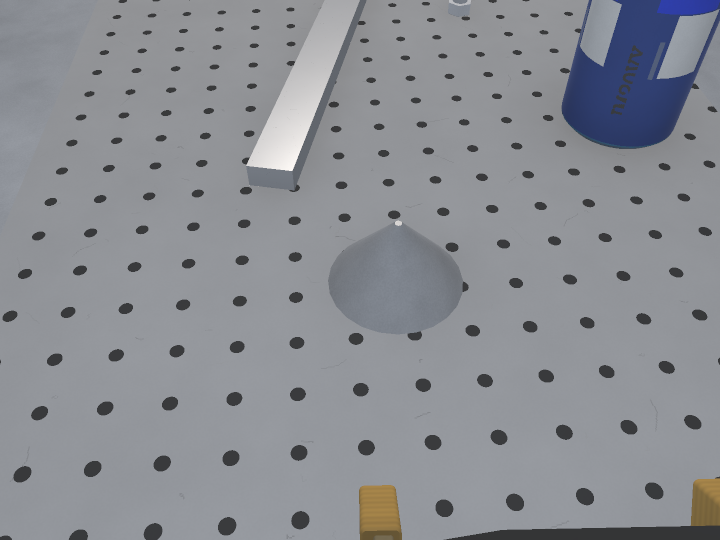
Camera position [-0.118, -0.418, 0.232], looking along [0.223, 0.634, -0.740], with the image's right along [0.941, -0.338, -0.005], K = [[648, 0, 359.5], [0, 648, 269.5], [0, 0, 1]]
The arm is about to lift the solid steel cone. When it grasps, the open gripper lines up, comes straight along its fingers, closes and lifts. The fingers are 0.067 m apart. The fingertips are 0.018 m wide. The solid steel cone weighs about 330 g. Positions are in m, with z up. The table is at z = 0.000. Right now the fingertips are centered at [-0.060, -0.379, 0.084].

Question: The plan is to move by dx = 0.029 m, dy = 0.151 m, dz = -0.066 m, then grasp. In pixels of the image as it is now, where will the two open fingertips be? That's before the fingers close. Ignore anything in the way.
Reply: [326, 250] and [472, 248]

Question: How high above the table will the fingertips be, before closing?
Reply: 0.018 m

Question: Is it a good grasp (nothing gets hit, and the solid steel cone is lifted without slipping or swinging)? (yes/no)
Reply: no
